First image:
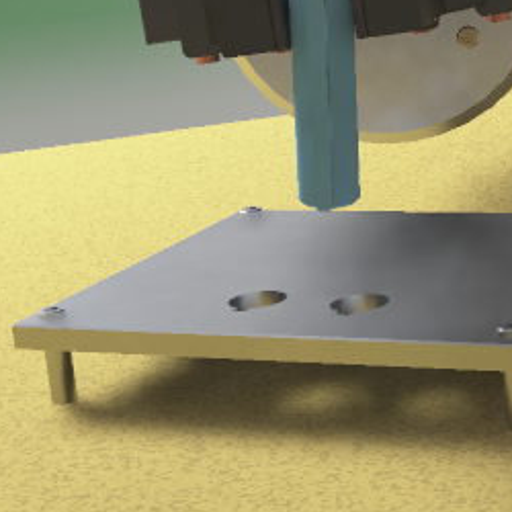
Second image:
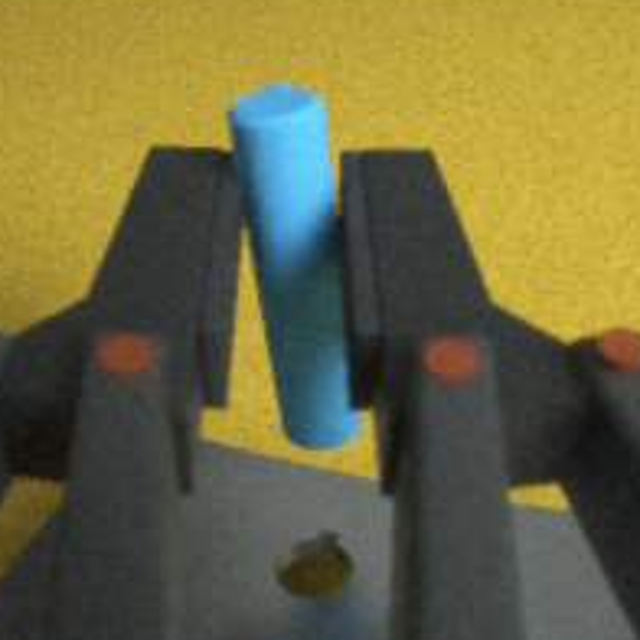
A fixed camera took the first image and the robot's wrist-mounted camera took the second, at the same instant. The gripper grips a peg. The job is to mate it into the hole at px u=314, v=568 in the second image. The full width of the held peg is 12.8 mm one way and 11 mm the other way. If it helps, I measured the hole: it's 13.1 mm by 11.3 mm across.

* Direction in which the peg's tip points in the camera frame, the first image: [0.01, 0.95, 0.31]
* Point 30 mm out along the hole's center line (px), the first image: (342, 145)
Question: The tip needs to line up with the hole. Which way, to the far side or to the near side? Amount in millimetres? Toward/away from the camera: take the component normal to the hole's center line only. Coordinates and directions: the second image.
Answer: Near side, 10 mm
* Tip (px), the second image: (322, 427)
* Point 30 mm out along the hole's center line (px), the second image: (305, 441)
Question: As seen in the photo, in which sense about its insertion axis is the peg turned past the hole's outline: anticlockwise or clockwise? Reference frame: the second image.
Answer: anticlockwise
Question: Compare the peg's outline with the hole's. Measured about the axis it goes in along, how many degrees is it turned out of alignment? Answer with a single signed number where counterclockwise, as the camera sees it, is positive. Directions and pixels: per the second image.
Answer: +20 degrees
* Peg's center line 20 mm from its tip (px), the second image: (305, 315)
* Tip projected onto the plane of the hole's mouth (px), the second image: (326, 519)
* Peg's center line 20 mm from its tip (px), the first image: (324, 92)
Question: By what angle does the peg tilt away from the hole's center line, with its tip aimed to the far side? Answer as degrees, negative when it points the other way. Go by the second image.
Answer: -4
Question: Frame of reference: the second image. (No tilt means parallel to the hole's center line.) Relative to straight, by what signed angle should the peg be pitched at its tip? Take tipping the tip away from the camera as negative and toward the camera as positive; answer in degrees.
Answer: -4°
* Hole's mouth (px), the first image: (359, 302)
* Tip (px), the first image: (329, 200)
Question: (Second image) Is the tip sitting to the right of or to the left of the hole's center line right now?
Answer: Right
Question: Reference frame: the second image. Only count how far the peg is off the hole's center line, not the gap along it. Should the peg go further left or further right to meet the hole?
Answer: left
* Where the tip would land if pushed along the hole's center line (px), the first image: (342, 318)
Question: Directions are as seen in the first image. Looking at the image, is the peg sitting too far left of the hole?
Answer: Yes
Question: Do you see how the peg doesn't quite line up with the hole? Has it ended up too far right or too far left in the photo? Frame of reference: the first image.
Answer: It's ended up too far left.
